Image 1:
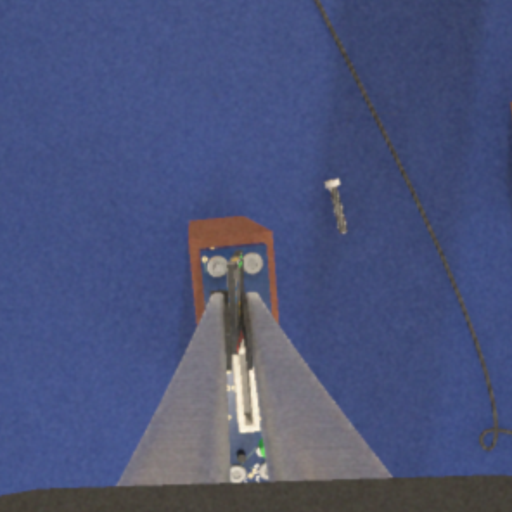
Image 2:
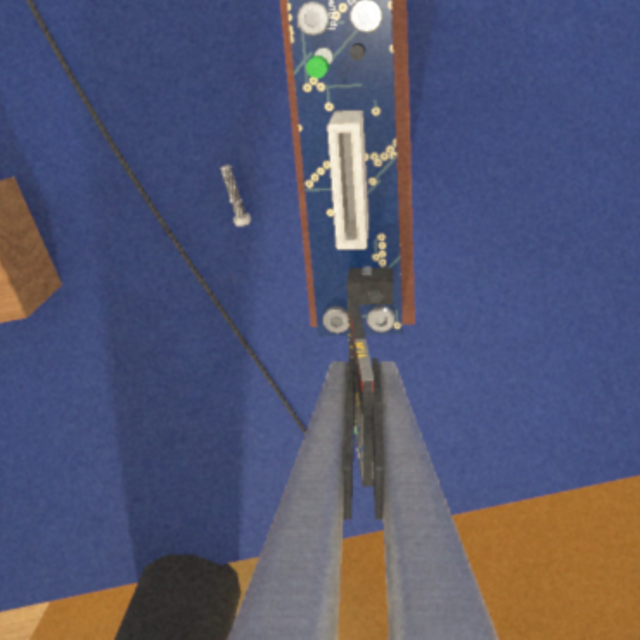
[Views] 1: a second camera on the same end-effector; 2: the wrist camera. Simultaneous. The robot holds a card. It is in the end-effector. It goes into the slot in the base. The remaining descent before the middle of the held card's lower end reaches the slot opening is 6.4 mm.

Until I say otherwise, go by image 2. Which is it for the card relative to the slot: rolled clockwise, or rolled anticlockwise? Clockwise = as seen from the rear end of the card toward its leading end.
clockwise
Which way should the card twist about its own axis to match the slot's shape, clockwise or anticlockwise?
anticlockwise
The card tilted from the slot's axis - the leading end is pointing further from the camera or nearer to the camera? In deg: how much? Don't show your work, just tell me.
further, 2°
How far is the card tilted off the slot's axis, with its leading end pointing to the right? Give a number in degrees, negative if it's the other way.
-8
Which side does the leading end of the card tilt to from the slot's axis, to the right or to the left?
left
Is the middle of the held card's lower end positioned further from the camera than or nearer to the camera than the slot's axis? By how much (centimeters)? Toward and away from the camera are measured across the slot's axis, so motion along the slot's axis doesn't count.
further, 3.41 cm
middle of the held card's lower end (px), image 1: (241, 289)
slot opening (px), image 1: (246, 390)
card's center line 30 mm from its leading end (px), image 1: (233, 308)
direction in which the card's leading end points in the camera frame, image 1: [0.11, -0.22, 0.97]
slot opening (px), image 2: (347, 189)
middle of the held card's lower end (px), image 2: (352, 342)
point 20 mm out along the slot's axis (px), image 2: (340, 222)
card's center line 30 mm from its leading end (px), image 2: (366, 428)
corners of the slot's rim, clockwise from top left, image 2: (337, 133), (350, 132), (357, 241), (344, 241)
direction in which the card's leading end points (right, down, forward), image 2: [-0.10, -0.36, 0.93]
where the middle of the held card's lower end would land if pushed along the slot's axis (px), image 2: (354, 327)
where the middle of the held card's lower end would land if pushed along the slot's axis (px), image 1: (239, 285)
